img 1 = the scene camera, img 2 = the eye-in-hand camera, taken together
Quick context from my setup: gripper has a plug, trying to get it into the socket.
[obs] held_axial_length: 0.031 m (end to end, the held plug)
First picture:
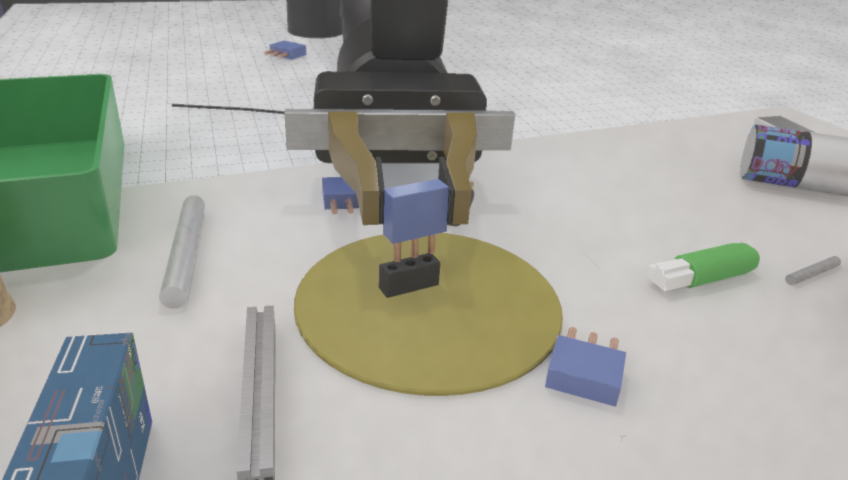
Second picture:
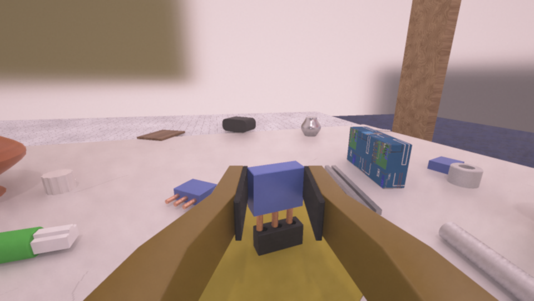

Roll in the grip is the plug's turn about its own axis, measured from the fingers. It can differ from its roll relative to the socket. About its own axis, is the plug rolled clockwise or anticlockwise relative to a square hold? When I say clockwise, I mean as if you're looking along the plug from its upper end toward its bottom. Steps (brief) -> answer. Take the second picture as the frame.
Across its bottom, its midline runs from [256, 229] to [291, 221]
Square in the fingers, that would run from [255, 225] to [293, 225]
So it's rolled about 22° anticlockwise
So: Anticlockwise
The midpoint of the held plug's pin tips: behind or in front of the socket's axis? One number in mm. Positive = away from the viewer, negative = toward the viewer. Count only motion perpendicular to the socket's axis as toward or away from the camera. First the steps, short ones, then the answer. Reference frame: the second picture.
The second picture: bottom at [274, 225], socket at [278, 224]
The first picture: bottom at [414, 256], socket at [410, 262]
Let g be the gap along the axis, d the offset away from the second picture's camera, and s the offset to the right in the second picture
s ≈ -1.8 mm
In the second picture it looks -0.3 mm out along the axis: 0.82 g + 0.57 d + 0.01 s = -0.3
In the first picture it looks 2.9 mm out along the axis: 0.84 g - 0.54 d - 0.03 s = 2.9
Solving: g = 1.6 mm, d = -2.8 mm
So: -2.8
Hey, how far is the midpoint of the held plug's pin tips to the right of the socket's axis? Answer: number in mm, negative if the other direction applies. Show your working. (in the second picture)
Bottom at [274, 225], socket at [278, 224]
Gap along the axis ≈ 1.6 mm
Pushed straight in, it lands at [274, 228]
Its miss has a component of 3.7 px to the left
Scale that way ≈ 1.98 px/mm
Offset = 3.7 / 1.98 = 1.9 mm
So: -1.9
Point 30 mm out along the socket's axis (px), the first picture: [413, 198]
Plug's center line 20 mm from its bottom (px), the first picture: [415, 213]
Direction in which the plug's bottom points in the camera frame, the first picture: [-0.03, 0.88, 0.47]
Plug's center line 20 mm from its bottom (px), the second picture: [275, 189]
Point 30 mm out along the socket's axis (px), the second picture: [279, 169]
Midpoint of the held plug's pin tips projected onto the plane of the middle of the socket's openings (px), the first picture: [414, 259]
